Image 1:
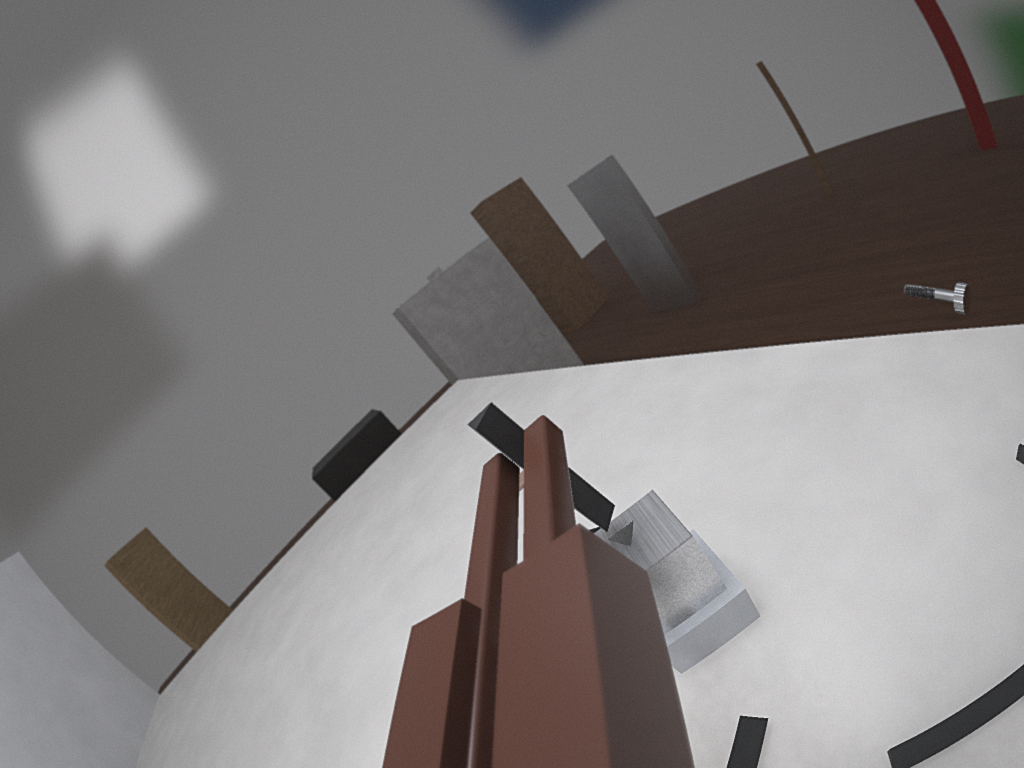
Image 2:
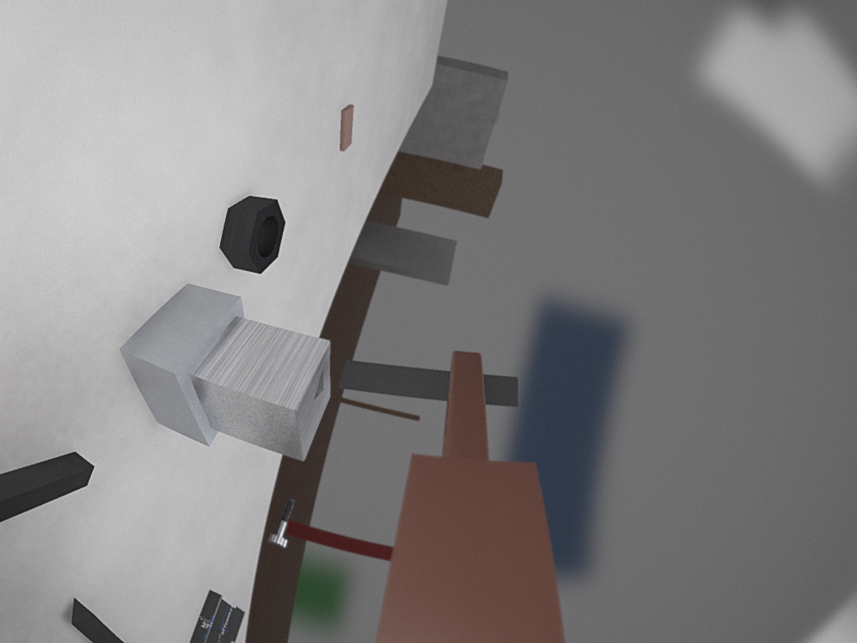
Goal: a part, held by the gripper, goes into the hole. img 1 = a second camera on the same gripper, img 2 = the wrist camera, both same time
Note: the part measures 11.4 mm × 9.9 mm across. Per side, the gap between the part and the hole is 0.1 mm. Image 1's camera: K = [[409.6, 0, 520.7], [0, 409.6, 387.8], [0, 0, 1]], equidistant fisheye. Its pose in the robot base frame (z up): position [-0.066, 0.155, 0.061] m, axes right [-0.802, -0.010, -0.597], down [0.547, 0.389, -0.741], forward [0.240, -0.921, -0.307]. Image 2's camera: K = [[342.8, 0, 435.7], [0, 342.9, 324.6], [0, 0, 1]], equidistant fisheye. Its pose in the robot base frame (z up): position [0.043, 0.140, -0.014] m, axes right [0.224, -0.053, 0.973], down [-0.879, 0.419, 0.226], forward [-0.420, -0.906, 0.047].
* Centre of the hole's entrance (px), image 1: (623, 534)
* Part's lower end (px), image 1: (604, 519)
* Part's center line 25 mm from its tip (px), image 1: (558, 483)
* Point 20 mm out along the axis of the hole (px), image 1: (596, 502)
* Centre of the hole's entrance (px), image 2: (320, 386)
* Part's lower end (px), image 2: (344, 378)
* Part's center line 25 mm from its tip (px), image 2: (413, 386)
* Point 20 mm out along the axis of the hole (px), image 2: (374, 400)
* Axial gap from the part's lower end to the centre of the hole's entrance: 7.5 mm
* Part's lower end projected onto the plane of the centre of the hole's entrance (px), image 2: (324, 372)
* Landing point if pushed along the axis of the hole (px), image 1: (614, 531)

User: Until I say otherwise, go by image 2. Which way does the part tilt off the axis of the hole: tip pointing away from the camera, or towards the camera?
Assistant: Away

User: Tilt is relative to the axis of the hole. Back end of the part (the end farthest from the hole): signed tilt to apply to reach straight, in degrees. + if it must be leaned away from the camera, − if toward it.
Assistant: 7°

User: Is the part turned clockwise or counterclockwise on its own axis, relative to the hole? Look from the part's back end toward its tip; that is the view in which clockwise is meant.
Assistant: Clockwise

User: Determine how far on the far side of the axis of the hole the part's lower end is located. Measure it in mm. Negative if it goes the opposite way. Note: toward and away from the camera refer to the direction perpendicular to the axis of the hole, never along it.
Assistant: 1.4

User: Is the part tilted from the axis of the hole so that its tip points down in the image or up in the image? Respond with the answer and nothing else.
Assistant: Down

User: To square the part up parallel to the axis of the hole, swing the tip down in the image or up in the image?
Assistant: Up

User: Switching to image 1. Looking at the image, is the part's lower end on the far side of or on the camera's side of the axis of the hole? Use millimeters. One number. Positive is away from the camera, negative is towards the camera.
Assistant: 4.9

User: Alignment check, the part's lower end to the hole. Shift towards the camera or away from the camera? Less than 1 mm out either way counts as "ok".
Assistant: Towards
